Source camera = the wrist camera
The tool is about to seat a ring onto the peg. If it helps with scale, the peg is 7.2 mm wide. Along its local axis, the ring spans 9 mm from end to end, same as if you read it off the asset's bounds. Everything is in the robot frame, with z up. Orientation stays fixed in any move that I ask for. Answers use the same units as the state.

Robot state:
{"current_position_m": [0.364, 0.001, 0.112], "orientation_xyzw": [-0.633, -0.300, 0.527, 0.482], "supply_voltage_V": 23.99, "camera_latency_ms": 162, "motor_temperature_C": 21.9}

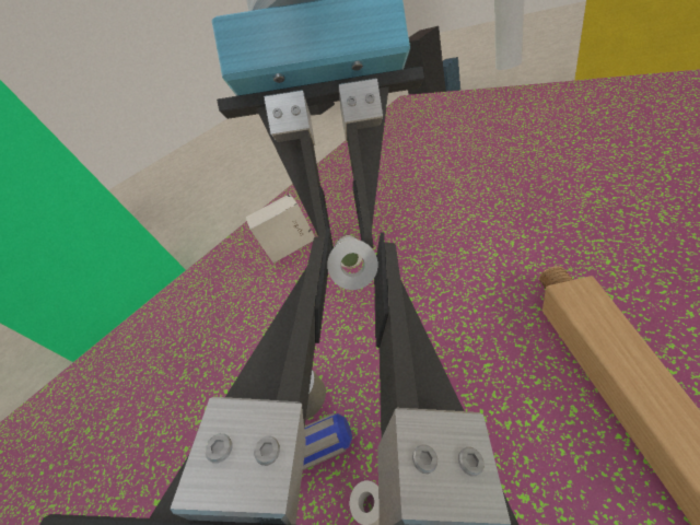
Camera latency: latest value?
162 ms
